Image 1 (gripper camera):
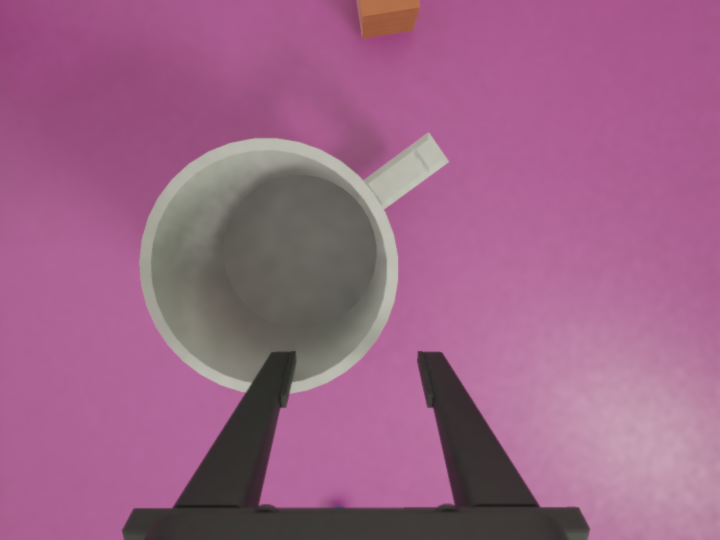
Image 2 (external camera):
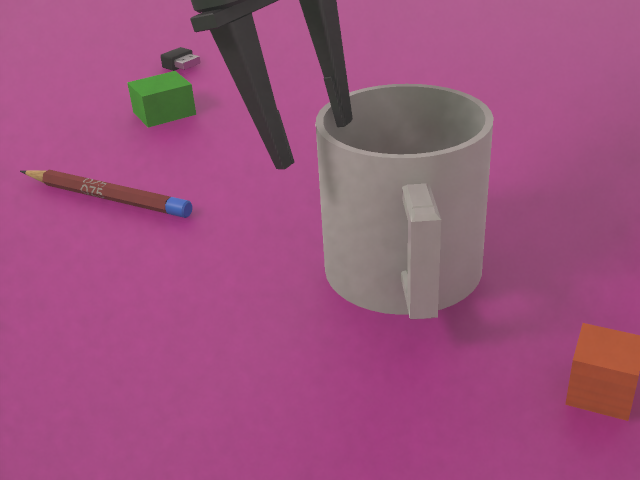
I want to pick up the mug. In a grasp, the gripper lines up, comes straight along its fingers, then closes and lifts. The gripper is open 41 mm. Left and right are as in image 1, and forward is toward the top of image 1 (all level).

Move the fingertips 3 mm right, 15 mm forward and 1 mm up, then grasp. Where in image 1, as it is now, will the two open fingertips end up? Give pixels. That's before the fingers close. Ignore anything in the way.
(303, 312) and (426, 312)

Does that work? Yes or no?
Yes
